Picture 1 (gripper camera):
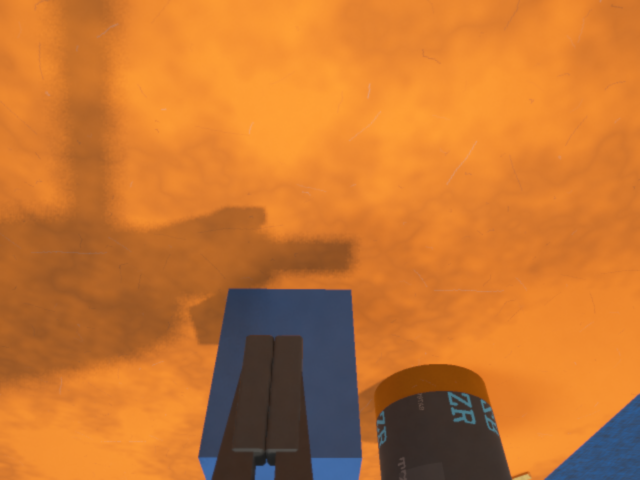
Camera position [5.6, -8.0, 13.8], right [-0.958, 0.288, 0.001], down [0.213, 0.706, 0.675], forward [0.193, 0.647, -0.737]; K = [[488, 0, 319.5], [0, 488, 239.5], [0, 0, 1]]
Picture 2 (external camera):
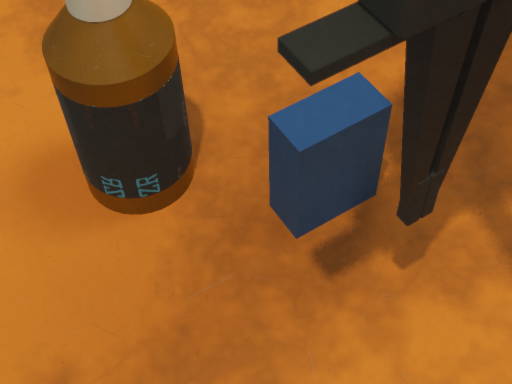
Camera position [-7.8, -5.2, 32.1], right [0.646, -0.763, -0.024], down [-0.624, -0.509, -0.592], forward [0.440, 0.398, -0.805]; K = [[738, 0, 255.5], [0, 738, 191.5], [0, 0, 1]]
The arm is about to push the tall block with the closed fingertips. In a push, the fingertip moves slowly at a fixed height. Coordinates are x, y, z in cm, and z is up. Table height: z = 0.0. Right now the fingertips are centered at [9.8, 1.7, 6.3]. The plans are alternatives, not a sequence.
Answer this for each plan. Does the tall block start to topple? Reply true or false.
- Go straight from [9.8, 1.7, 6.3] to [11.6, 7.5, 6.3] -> true
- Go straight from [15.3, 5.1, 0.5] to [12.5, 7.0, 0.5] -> false
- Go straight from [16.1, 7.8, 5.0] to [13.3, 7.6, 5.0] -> false
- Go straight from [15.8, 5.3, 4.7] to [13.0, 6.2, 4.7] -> false
